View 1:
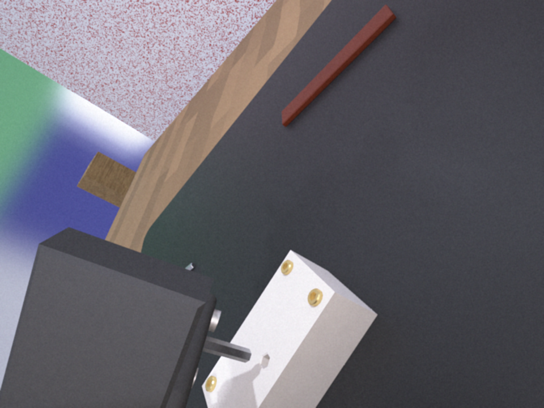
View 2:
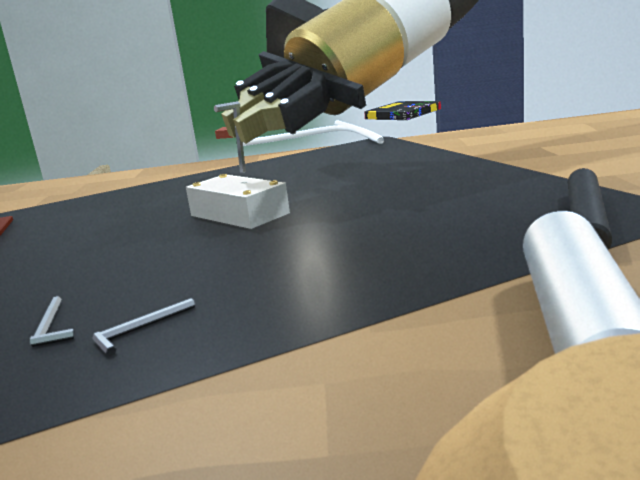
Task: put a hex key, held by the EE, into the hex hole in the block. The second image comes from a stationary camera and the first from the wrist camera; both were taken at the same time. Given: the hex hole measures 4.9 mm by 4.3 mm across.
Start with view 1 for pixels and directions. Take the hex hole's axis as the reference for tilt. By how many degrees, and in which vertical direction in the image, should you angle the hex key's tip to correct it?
3.3° down
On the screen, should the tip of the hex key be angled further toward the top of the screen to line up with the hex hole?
No
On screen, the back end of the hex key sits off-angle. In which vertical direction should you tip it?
Up
